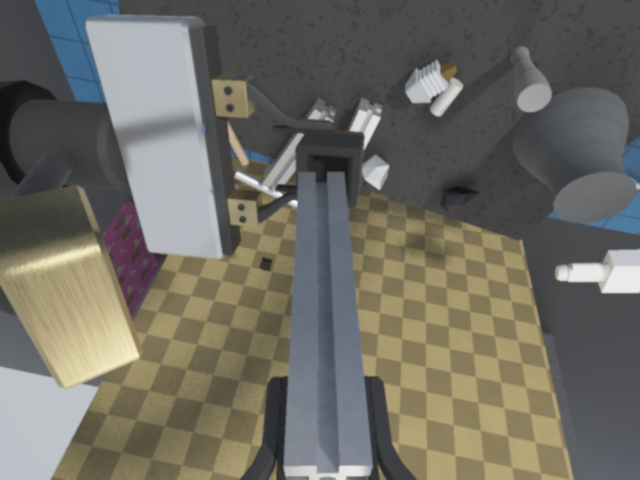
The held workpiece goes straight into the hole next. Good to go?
Not yet. Swing the held workpiece's rear end 13.7° left and 6.6° to the near side, pivoting on its tip. Then push it straight in.
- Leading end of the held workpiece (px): (321, 190)
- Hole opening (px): (326, 177)
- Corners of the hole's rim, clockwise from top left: (306, 155), (348, 159), (346, 198), (306, 194)
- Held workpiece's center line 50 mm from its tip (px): (323, 272)
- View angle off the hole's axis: 25.4°
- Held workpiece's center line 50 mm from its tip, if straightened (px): (296, 251)
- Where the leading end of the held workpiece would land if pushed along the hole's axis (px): (326, 177)
